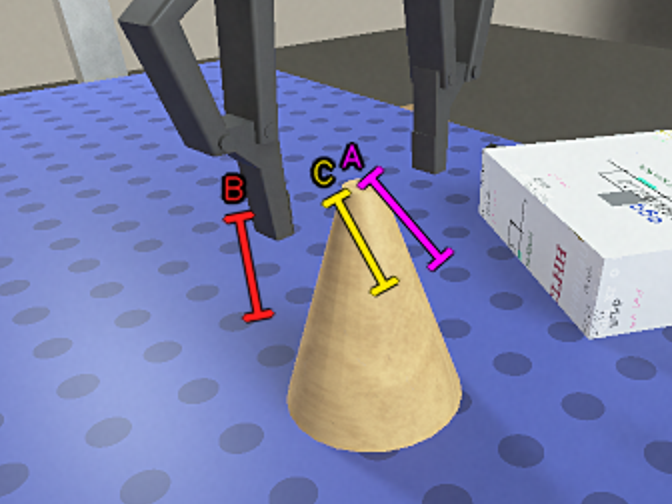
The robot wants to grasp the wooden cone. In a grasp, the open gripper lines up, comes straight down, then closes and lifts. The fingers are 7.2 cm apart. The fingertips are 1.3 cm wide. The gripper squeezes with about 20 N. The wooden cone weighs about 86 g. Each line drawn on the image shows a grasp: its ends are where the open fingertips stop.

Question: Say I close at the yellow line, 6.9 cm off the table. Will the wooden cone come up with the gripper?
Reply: Yes
